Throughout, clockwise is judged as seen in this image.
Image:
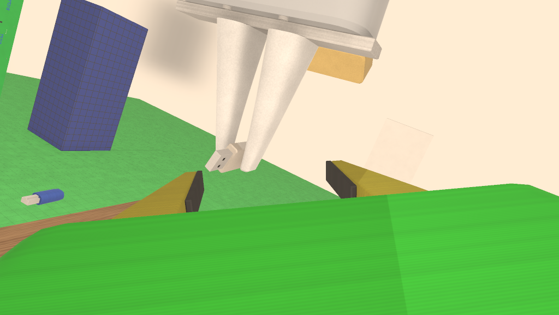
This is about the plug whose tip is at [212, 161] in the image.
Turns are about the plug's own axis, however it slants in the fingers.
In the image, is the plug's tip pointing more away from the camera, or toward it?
toward

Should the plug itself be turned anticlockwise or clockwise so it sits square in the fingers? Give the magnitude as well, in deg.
22.8 degrees anticlockwise

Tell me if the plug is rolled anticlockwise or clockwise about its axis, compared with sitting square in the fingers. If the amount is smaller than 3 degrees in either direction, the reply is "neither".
clockwise
